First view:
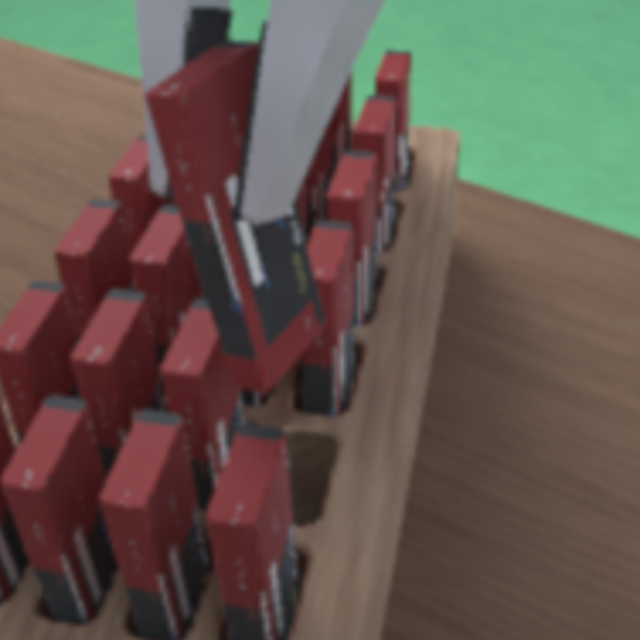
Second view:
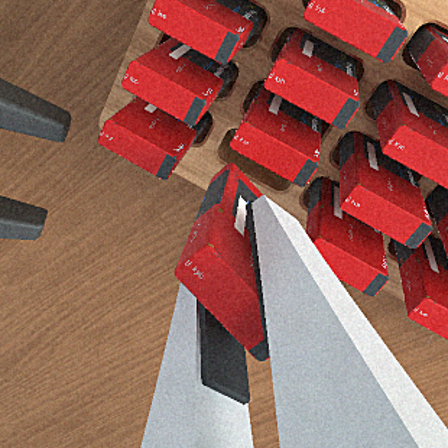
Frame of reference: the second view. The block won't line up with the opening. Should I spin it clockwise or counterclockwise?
Spin it 19° counterclockwise.

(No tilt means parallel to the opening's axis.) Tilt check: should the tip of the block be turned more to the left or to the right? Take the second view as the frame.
right

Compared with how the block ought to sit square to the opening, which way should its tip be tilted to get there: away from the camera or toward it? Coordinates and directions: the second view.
Toward it

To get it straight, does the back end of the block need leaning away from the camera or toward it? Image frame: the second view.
Away from the camera

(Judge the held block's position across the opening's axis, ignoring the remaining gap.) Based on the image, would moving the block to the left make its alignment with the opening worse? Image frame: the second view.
No

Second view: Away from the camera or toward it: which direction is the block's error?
Toward the camera.
